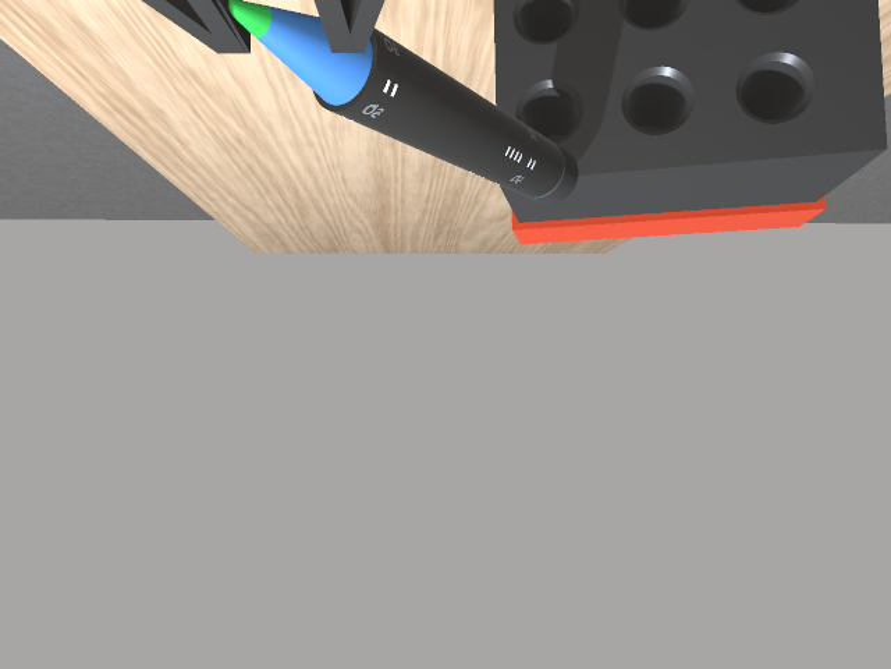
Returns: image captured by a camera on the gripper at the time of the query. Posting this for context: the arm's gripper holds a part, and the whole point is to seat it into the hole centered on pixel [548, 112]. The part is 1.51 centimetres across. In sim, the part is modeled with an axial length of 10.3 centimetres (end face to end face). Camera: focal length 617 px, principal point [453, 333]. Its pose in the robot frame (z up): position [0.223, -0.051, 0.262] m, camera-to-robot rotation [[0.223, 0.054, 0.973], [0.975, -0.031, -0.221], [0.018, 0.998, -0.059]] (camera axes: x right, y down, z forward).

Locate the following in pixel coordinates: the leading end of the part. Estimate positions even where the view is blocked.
[553, 177]
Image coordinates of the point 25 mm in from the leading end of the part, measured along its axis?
[509, 153]
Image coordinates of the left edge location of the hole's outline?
[521, 119]
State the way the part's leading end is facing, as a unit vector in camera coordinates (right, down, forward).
[0.56, 0.02, 0.83]
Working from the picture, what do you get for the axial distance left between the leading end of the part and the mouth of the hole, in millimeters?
4.2
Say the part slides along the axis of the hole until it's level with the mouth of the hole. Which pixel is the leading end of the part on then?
[554, 182]
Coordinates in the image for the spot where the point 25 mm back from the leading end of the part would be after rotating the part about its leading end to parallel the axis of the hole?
[547, 145]
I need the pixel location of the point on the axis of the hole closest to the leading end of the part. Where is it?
[547, 106]
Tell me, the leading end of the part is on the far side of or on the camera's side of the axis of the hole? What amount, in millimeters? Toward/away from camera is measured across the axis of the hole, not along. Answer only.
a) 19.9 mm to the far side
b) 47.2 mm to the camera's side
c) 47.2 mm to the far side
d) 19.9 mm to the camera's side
d
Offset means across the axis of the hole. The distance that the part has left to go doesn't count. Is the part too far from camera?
No
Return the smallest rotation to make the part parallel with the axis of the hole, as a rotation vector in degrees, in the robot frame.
[0, -1, -22]
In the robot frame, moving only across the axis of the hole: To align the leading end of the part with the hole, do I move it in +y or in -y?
-y
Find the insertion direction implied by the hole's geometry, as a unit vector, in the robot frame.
[1.00, 0.00, 0.00]
